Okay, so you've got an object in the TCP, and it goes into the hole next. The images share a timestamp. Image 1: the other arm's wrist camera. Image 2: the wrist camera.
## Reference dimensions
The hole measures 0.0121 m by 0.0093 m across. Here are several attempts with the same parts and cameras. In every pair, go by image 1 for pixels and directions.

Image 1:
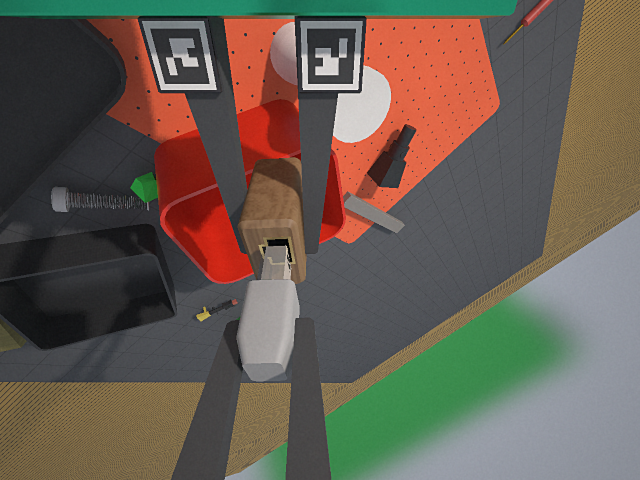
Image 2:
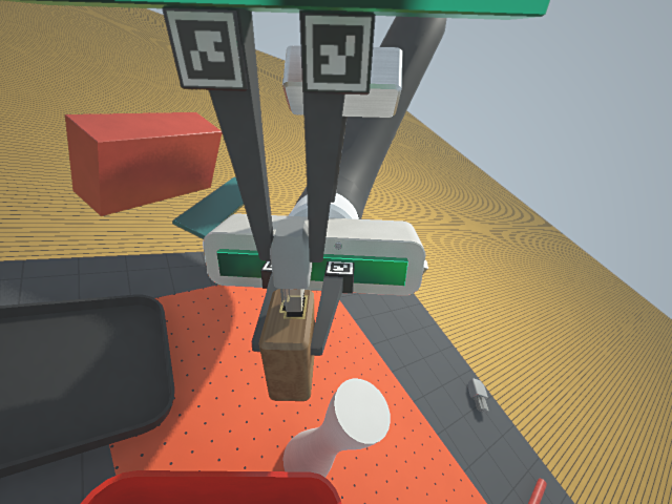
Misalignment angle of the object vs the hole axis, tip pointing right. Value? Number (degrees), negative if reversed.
0
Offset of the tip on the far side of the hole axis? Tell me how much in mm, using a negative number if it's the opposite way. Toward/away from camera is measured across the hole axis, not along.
0.0
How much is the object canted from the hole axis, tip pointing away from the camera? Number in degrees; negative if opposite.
0

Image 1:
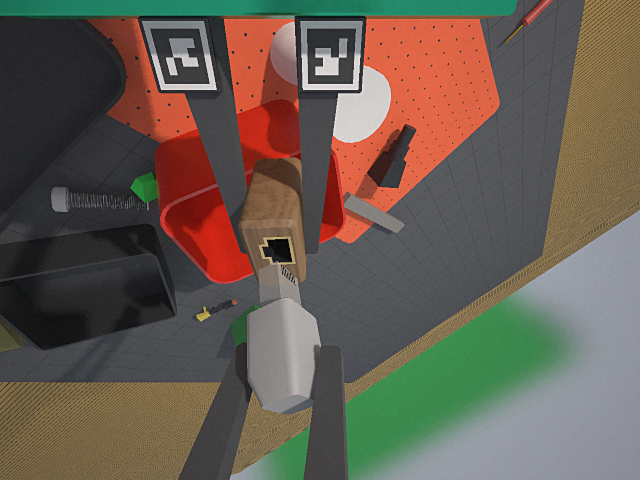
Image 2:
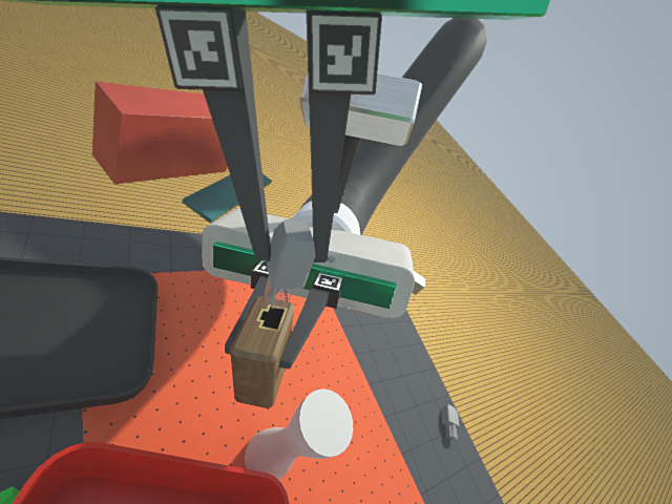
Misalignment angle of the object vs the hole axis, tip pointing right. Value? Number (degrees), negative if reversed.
-10
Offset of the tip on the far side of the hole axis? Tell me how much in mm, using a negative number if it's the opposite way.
-1.7
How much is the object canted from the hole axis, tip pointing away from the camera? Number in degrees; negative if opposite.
2

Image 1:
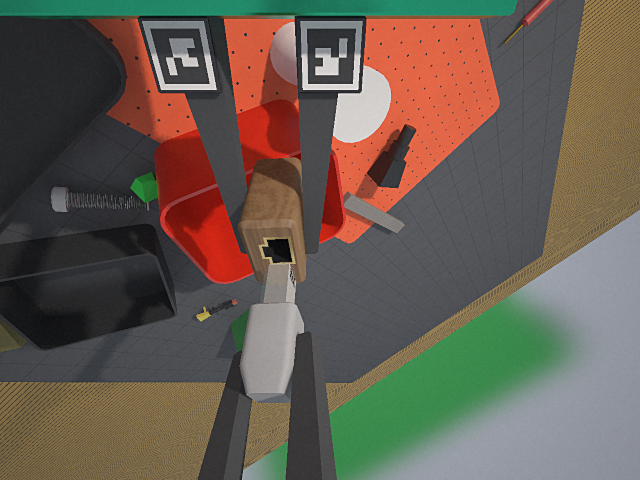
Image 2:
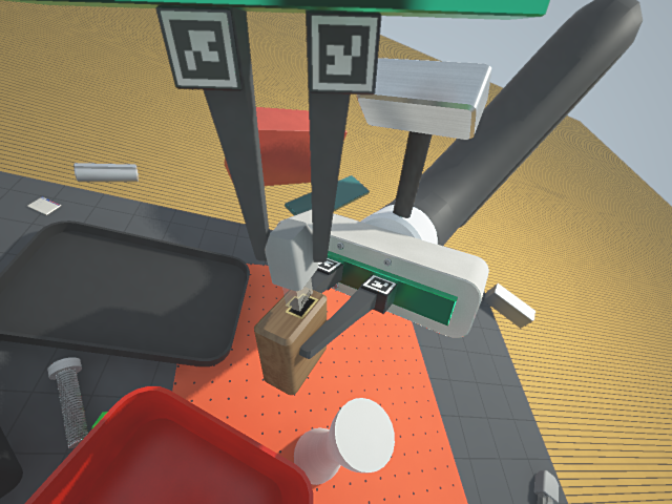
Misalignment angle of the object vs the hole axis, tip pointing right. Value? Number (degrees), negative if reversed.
0
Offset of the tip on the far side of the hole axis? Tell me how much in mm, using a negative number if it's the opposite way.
2.8
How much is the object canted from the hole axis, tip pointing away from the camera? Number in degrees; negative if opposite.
-5
